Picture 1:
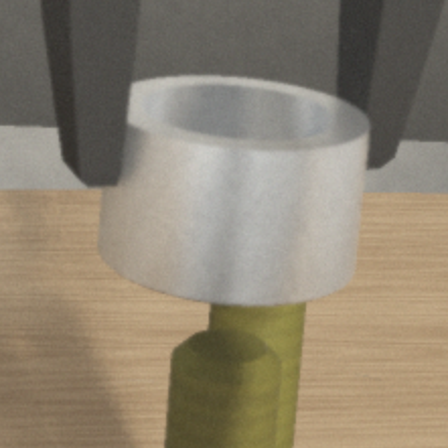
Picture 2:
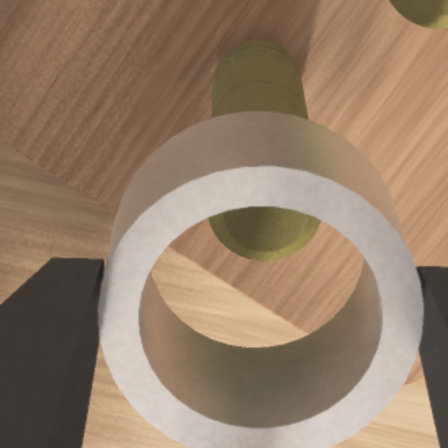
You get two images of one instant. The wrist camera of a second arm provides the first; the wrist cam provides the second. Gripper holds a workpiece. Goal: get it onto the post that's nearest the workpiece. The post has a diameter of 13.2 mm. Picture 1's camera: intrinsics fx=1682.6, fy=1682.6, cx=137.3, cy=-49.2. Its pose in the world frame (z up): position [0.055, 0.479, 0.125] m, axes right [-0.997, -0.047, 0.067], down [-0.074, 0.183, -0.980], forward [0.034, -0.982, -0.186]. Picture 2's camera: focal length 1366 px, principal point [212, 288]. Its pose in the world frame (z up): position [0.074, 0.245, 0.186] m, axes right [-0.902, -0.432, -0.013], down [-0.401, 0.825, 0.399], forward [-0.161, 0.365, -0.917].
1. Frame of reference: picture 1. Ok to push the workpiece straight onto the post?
Yes. It's lined up and straight, so push it straight on.
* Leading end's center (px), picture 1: [225, 256]
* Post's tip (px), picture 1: [227, 345]
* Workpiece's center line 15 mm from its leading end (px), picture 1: [236, 133]
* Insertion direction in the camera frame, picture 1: [-0.07, 0.98, 0.19]
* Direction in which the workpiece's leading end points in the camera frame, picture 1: [-0.07, 0.98, 0.18]
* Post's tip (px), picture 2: [265, 212]
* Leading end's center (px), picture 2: [256, 249]
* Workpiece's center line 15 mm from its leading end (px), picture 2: [259, 309]
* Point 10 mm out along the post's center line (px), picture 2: [267, 245]
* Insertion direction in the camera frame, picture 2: [0.01, -0.40, 0.92]
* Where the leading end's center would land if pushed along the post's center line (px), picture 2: [254, 212]
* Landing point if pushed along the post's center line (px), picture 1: [218, 346]
